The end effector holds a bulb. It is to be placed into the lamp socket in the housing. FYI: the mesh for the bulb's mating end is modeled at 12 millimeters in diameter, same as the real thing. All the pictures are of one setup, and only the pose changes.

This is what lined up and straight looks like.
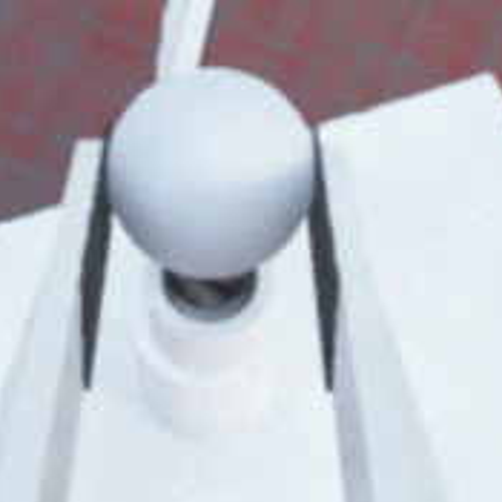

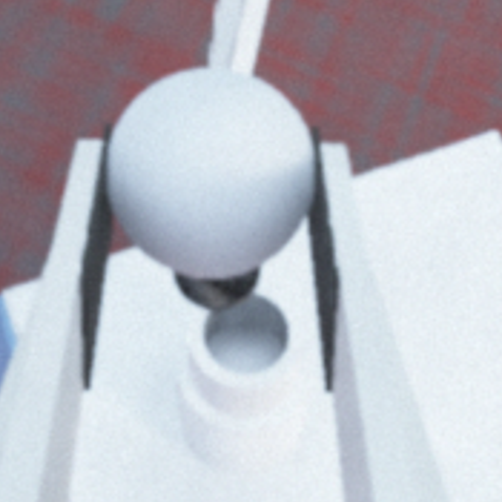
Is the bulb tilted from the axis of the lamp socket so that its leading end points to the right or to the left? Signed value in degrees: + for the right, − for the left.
2
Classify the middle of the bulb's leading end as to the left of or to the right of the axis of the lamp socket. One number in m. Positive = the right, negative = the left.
-0.0043
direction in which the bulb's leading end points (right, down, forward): [0.01, 0.53, 0.85]

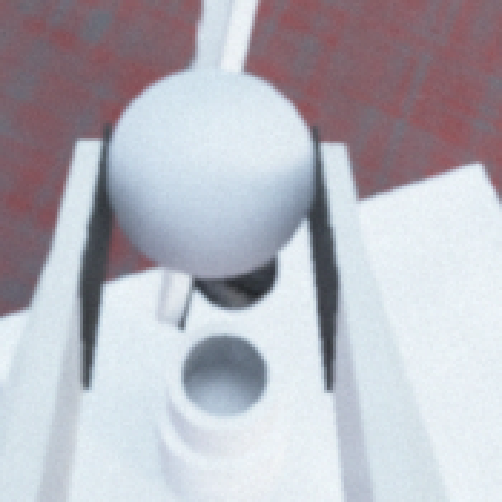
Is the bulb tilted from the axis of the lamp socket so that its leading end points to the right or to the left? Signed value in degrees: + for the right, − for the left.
7
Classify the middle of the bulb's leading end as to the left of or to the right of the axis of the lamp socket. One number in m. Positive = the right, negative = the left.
0.0009
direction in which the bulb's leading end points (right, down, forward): [0.10, 0.53, 0.84]

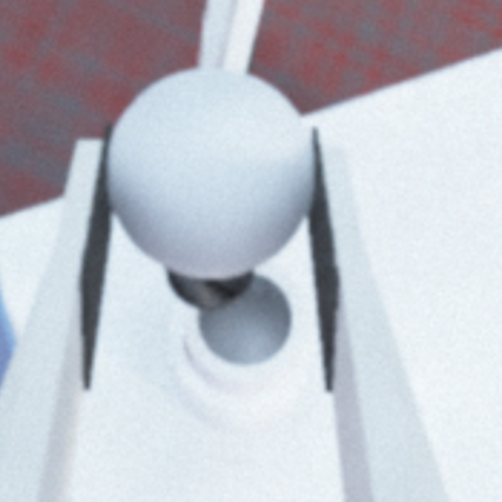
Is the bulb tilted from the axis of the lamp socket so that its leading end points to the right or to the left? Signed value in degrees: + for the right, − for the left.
0
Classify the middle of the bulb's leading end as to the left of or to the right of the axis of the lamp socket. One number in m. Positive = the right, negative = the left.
-0.0048
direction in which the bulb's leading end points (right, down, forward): [-0.03, 0.53, 0.85]

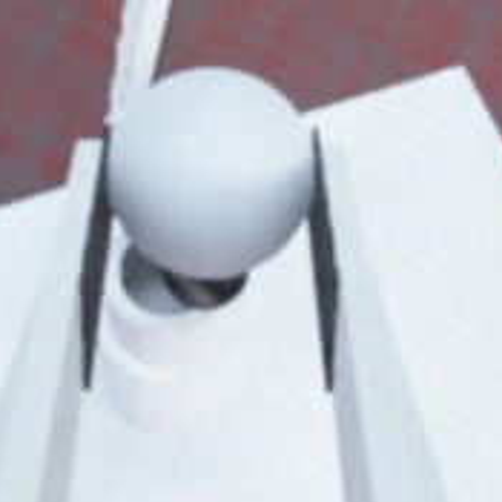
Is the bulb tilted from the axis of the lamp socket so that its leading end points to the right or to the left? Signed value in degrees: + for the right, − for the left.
-1
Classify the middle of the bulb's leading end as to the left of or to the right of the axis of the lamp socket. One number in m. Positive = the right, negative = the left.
0.0048
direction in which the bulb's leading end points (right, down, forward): [-0.05, 0.53, 0.85]

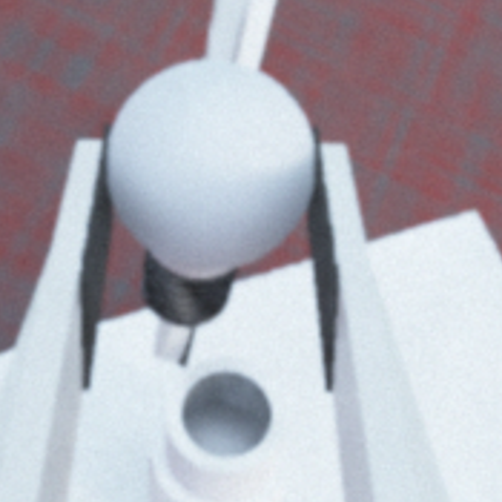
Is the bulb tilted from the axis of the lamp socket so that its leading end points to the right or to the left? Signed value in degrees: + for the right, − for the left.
-4
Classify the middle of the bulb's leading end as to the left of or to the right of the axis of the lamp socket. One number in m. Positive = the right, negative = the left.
-0.0074
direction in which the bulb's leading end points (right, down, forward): [-0.14, 0.65, 0.75]

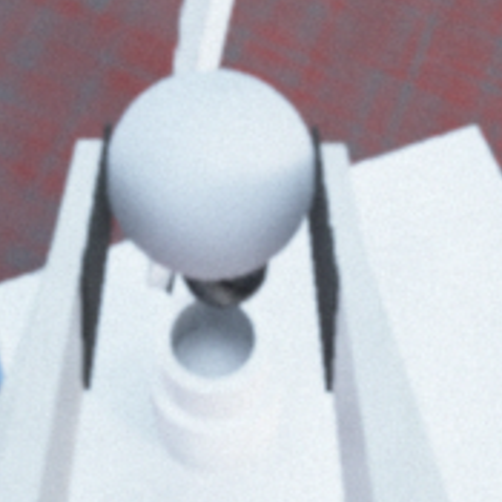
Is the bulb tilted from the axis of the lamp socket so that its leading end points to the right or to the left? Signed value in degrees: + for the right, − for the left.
3
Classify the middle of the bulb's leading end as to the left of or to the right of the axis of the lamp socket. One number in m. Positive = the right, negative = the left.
0.0021
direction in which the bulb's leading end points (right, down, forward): [0.05, 0.51, 0.86]

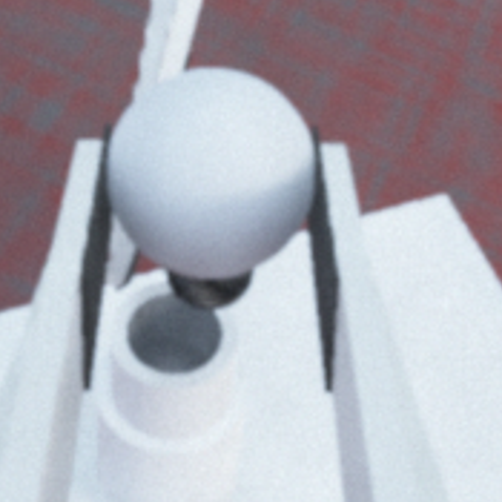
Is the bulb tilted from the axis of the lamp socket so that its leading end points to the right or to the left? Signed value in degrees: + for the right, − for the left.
2
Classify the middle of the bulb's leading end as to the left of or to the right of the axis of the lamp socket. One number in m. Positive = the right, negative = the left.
0.0041
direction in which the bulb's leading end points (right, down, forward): [-0.03, 0.53, 0.85]
